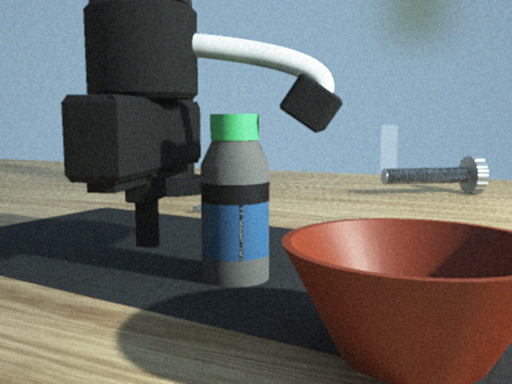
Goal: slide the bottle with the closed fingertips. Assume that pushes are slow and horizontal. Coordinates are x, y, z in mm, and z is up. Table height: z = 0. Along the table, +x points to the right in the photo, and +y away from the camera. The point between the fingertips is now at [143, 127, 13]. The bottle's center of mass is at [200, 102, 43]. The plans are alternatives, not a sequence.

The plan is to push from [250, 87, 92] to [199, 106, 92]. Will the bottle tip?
Yes

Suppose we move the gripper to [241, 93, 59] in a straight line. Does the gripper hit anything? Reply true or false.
true

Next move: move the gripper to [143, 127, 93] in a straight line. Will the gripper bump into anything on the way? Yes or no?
No
